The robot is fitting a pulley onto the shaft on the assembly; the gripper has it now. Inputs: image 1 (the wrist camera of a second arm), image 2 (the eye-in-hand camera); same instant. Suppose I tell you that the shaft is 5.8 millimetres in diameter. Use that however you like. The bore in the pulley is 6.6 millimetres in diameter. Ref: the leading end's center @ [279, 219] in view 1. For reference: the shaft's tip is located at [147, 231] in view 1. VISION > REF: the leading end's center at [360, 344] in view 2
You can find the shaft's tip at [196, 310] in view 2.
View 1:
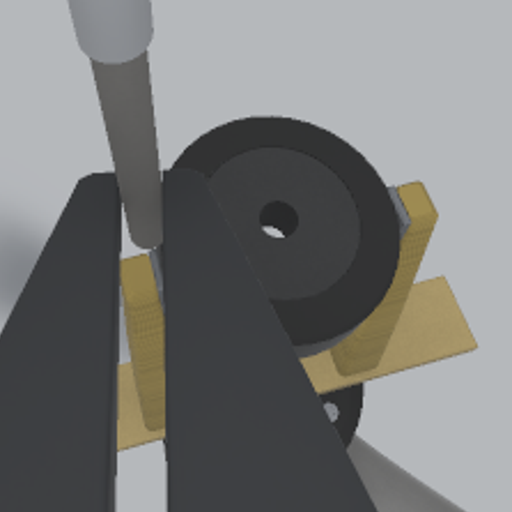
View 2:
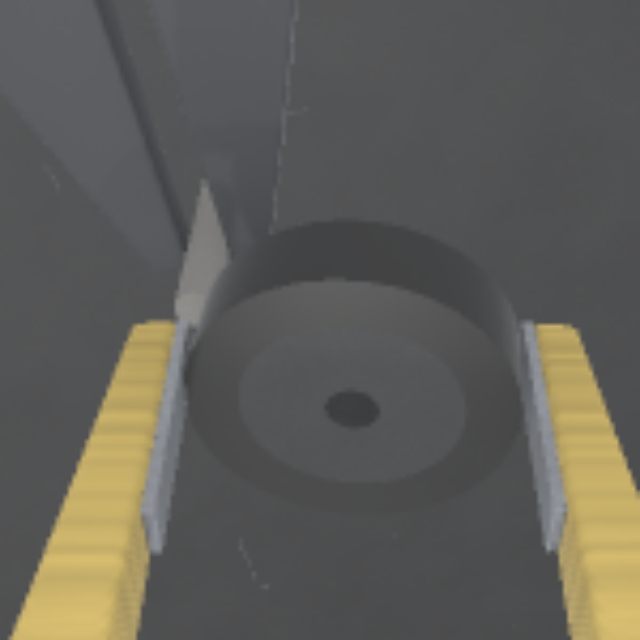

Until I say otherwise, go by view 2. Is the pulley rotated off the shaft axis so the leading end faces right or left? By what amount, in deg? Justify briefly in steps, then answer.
Leading end at [360, 344]
10 mm back along its center line: [353, 400]
If it were straight, that would be at [358, 399]
The difference has a component of 5.1 px left
At about 8.2 px/mm, that's 5.1 / 8.2 = 0.6 mm
Its rear end leans asin(0.6 / 10) = 3° that way, so its leading end points right
Answer: Right, 3°
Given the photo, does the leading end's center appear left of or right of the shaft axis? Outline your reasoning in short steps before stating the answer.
Leading end at [360, 344], shaft at [196, 310]
Gap along the axis ≈ 6.9 mm
Pushed straight on, it lands at [361, 309]
Its miss has a component of 164.3 px right
Scale that way ≈ 7.58 px/mm
Offset = 164.3 / 7.58 = 21.7 mm
Answer: Right
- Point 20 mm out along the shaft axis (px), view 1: [154, 273]
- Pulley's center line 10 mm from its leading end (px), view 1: [269, 240]
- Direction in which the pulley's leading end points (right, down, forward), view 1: [0.02, -0.51, -0.86]
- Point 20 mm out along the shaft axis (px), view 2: [173, 418]
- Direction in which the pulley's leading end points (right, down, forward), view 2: [0.06, -0.69, 0.72]
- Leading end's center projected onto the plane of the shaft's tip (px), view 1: [283, 201]
